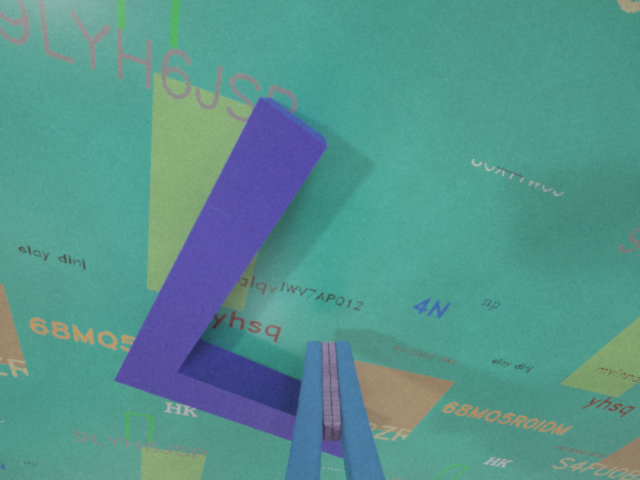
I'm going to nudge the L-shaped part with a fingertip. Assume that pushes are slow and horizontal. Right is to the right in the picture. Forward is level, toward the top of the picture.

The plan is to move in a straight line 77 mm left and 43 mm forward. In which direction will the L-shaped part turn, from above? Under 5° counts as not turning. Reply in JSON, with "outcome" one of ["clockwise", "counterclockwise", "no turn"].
{"outcome": "counterclockwise"}

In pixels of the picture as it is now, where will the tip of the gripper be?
[93, 259]

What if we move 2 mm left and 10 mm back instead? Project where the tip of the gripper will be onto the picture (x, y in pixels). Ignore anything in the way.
[324, 366]

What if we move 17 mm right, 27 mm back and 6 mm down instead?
[361, 378]

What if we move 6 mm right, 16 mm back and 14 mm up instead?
[345, 407]

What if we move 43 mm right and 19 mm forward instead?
[444, 314]

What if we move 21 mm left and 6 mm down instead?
[278, 339]

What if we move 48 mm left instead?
[209, 351]
